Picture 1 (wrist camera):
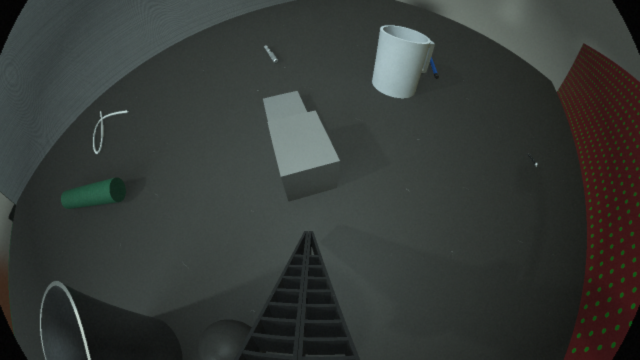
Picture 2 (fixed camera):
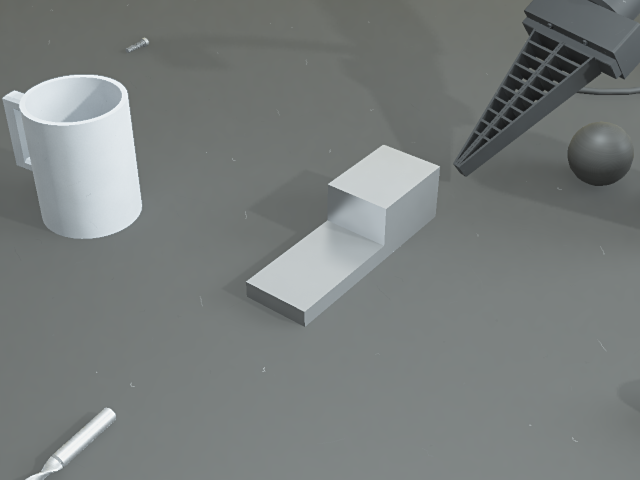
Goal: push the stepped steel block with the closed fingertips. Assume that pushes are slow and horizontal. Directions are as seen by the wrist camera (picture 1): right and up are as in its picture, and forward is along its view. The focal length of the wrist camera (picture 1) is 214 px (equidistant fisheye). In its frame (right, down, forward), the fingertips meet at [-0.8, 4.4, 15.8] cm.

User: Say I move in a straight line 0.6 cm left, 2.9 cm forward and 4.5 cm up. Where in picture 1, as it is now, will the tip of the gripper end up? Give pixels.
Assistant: [303, 178]

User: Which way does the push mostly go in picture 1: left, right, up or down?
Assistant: up

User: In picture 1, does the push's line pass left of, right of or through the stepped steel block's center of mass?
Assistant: Through it

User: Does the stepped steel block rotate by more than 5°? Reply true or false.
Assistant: false

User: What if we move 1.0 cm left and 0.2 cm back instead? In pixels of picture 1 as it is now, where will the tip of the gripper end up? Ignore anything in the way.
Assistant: [296, 238]

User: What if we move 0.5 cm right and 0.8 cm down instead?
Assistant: [316, 248]
